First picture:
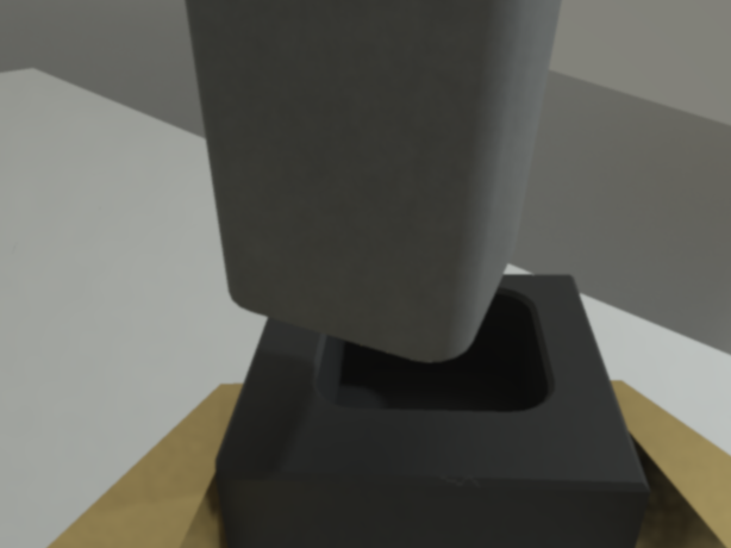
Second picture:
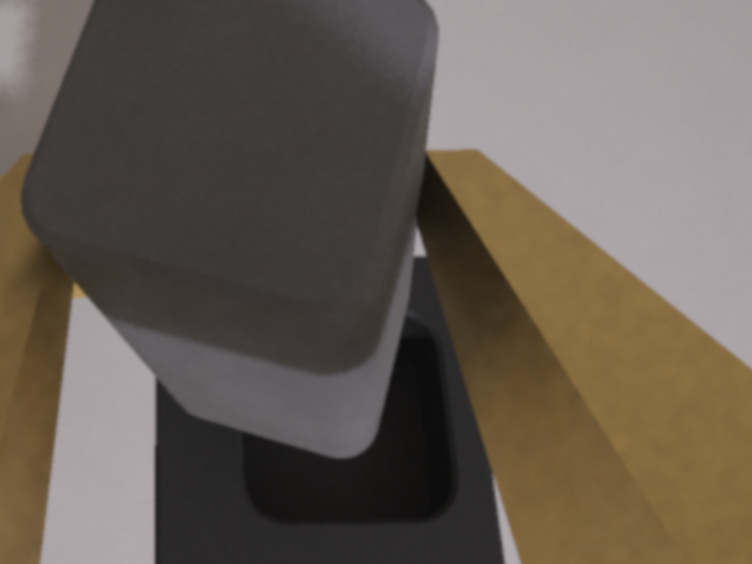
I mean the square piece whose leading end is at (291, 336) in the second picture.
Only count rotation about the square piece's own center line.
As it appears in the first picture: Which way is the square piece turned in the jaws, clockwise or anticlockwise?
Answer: Clockwise

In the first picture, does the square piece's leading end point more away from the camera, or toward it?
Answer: Away

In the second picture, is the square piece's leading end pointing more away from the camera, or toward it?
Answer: Away
